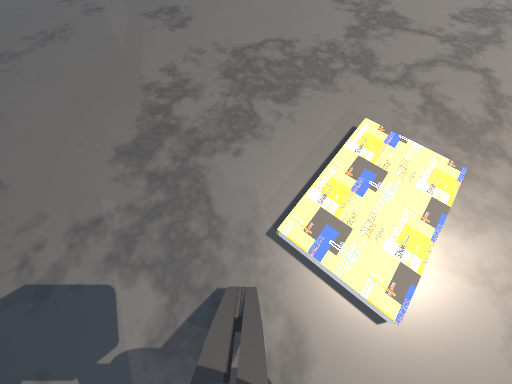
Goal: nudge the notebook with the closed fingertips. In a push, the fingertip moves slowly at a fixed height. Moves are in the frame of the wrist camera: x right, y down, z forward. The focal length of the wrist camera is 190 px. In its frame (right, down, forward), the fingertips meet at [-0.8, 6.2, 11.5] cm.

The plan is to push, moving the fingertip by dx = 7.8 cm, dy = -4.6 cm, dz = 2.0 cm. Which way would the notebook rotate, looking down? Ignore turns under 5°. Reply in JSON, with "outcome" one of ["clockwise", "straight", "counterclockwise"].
{"outcome": "straight"}
